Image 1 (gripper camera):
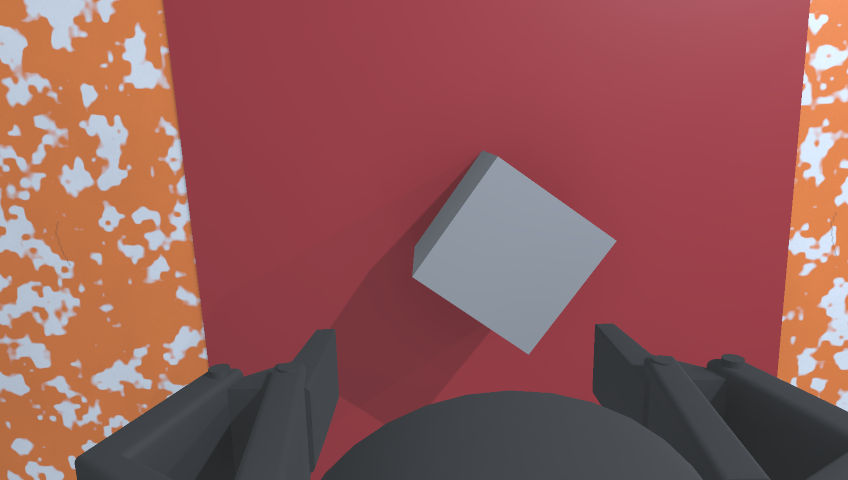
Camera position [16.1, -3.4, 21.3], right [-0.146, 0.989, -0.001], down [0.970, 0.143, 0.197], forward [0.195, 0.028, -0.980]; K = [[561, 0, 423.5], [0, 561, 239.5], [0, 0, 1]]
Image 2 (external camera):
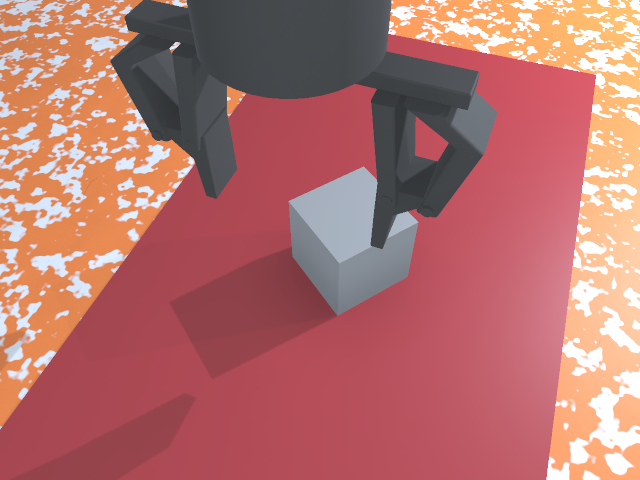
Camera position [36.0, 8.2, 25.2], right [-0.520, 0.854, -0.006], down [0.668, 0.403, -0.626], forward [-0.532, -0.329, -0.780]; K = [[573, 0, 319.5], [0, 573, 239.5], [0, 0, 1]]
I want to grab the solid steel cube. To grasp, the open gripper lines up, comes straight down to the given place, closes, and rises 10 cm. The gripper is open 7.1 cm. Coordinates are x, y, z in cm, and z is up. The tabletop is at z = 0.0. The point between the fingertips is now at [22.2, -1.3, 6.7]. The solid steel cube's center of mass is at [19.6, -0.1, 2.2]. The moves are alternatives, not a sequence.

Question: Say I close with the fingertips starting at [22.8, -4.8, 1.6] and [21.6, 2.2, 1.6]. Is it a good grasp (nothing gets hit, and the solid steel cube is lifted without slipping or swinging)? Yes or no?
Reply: No

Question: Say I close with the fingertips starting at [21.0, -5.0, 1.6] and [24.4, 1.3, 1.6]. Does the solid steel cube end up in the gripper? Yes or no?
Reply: No

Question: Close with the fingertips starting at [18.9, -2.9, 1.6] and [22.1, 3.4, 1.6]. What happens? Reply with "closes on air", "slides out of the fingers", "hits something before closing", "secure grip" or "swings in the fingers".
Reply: secure grip

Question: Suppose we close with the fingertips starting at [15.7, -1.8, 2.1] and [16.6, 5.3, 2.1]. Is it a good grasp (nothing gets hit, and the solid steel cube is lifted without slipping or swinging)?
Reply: No.

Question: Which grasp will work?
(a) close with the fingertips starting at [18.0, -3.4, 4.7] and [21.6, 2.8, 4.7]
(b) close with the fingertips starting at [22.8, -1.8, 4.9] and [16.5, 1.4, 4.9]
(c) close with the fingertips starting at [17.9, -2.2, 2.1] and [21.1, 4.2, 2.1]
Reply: (c)

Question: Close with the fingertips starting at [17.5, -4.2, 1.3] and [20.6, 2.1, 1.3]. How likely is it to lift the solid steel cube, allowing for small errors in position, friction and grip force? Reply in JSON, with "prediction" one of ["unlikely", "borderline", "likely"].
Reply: {"prediction": "borderline"}

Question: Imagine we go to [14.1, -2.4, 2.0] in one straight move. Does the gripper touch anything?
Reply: Yes.

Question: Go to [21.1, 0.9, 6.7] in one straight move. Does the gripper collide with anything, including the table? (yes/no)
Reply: no
